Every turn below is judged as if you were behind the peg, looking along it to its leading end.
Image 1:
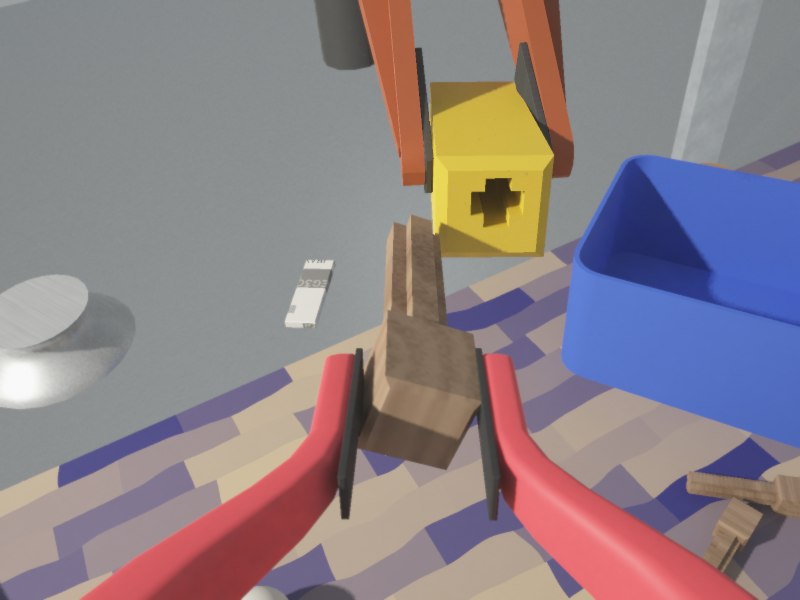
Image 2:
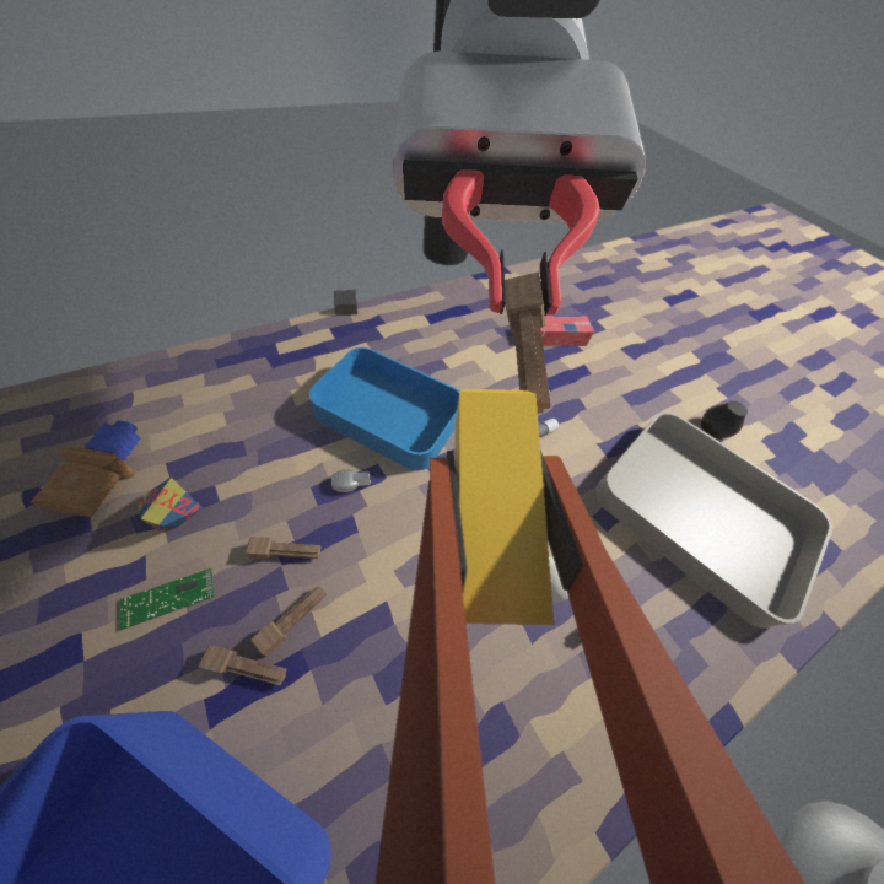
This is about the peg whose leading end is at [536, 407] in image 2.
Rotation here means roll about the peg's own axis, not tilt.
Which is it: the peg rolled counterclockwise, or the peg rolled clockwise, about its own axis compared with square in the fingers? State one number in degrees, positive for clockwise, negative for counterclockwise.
+20
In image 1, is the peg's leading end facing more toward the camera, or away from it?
away
